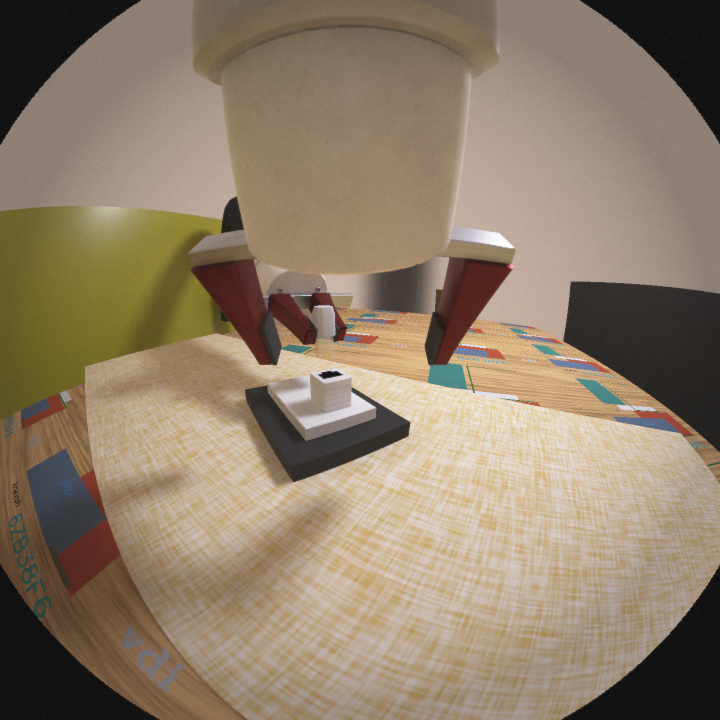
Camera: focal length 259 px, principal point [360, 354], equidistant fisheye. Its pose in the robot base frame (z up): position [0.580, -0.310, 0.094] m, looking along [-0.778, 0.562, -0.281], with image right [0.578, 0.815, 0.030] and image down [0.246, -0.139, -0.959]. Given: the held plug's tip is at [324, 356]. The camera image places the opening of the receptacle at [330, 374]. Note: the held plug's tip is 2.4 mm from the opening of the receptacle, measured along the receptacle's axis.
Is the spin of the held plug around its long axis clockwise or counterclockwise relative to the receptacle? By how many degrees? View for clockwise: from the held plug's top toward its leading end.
Can't tell exactly from this view: probably between 14° clockwise and 15° counterclockwise. A closer look or another angle would help.
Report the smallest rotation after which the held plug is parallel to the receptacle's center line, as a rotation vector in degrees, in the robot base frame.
[-1, 0, 0]
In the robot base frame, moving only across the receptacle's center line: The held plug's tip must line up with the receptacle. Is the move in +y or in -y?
-y
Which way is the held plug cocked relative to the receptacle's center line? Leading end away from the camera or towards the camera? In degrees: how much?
Away, 1°
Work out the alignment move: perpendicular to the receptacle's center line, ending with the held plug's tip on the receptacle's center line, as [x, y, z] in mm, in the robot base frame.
[28.8, -11.0, 0.0]
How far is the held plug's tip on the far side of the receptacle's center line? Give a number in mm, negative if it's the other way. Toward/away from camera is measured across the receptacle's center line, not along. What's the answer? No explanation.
30.5
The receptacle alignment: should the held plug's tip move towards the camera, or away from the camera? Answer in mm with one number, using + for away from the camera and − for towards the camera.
-30.5
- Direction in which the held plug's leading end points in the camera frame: [-0.01, 0.96, 0.29]
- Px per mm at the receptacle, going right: 1.7
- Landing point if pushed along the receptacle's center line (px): [324, 359]
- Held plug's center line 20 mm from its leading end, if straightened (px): [324, 328]
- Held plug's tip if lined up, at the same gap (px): [330, 371]
